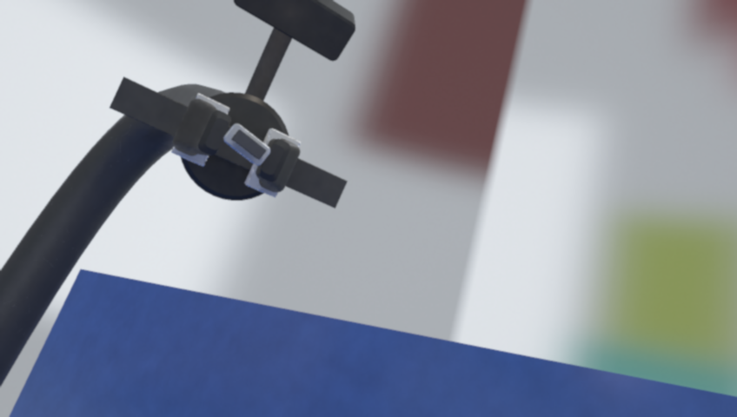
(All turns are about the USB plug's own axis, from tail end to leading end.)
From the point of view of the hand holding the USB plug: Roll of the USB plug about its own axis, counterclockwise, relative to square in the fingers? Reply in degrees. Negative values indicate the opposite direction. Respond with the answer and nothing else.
13.4
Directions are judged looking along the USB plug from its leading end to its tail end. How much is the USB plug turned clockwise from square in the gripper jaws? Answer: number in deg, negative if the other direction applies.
13.4
